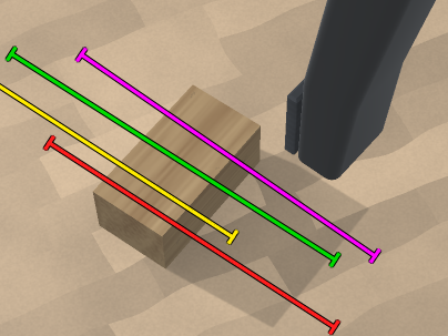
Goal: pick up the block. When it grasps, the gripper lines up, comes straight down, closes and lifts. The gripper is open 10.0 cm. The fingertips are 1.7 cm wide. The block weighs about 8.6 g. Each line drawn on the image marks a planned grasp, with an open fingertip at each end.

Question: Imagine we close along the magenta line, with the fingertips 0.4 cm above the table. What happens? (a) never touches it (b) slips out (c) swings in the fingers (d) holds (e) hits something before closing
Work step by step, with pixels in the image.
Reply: Open fingertips: [81, 54] and [374, 256]
Way in: clear.
The fingers overlap it by 1.2 cm from their tips.
Width at the pads: 2.1 cm
Once gripped, the pads press on it head-on.
Weight: about 8.6 g
Center of mass: [179, 175], 1.5 cm horizontally from the middle of where it's gripped
The pads can hold that.
Answer: d
